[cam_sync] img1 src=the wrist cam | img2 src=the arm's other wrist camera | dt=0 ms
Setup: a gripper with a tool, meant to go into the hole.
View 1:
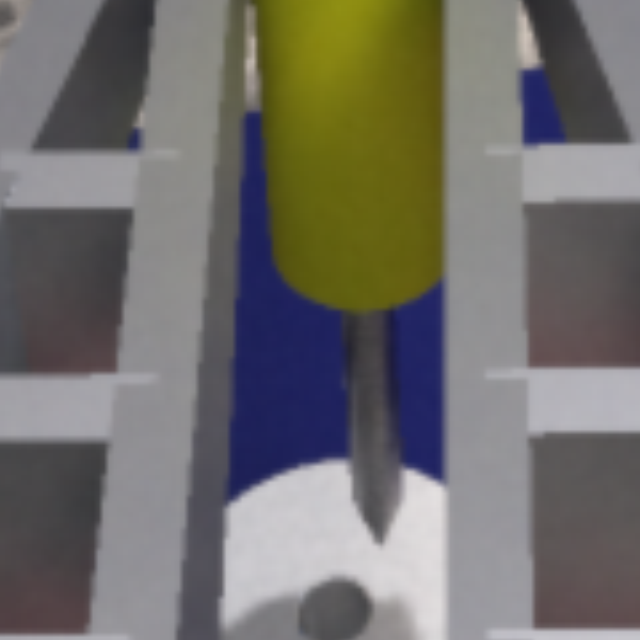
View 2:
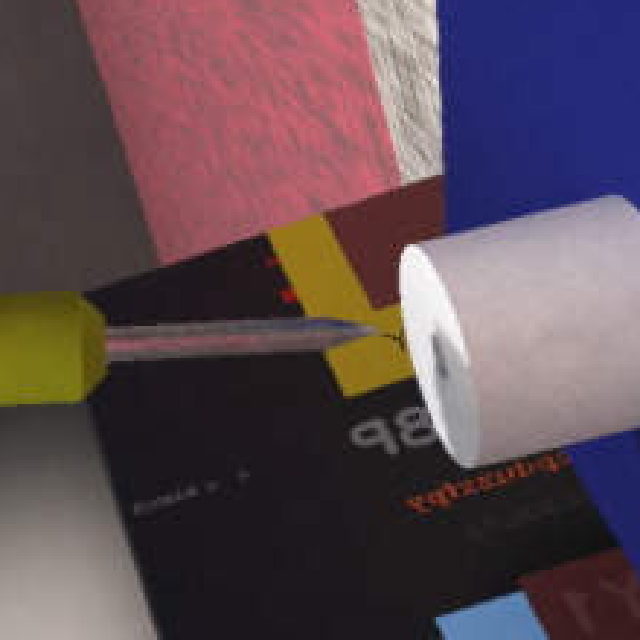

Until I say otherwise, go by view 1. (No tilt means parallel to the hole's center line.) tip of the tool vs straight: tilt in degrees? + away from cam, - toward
-4°
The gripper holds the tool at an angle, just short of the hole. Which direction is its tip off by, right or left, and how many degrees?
Left, 10 degrees
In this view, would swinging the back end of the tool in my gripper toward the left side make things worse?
No
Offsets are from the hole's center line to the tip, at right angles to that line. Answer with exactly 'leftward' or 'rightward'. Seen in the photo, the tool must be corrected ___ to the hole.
leftward
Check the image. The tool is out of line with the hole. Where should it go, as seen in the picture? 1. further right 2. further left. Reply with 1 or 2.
2
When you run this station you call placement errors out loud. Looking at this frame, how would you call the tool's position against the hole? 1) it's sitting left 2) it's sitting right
2
